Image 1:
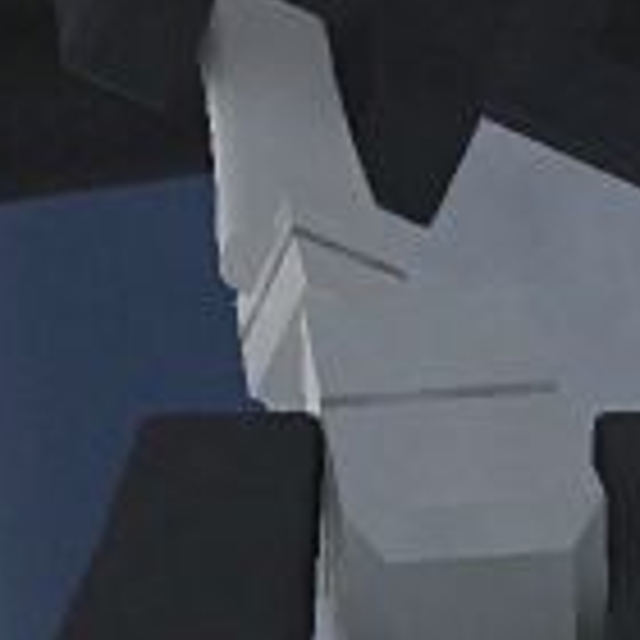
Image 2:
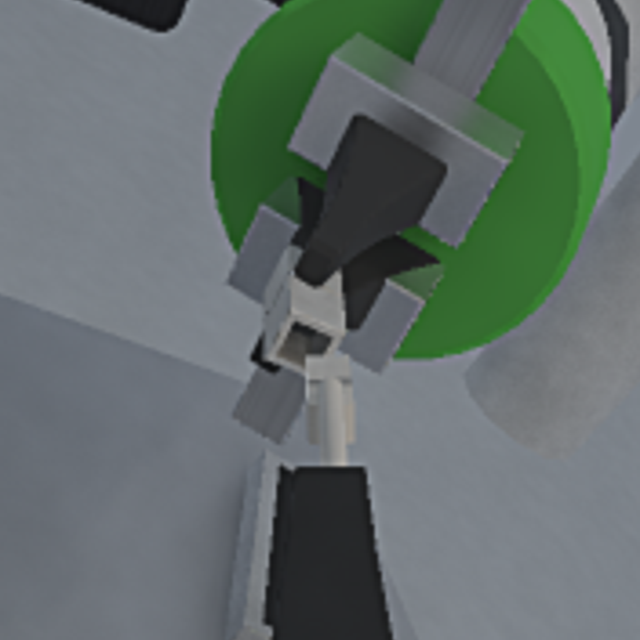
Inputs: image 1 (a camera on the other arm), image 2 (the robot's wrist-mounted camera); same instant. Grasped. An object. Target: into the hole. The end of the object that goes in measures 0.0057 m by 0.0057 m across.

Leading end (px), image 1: (336, 363)
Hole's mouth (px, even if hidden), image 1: (412, 398)
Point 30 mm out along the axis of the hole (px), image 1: (354, 193)
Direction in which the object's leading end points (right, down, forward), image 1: [0.12, 0.07, -0.99]
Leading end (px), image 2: (327, 373)
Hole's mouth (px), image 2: (304, 346)
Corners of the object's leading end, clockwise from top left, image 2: (305, 355), (348, 354), (348, 392), (306, 393)
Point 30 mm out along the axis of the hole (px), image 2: (309, 459)
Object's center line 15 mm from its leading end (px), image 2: (331, 430)
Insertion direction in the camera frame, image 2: [-0.02, -0.60, 0.80]
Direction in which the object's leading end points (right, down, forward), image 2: [-0.02, -0.59, 0.80]
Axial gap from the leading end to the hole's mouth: 10.5 mm
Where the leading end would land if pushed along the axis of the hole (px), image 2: (324, 338)
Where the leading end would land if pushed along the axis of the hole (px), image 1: (355, 449)
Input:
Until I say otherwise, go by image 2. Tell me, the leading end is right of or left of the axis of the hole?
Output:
Right
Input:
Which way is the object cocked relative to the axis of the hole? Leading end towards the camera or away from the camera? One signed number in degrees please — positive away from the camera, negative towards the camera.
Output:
0
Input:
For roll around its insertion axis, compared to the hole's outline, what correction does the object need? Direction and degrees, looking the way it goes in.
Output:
Clockwise 27°
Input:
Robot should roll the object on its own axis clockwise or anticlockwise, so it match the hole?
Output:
clockwise
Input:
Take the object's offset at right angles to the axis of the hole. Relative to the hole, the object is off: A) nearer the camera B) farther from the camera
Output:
A
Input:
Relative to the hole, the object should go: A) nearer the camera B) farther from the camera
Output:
B
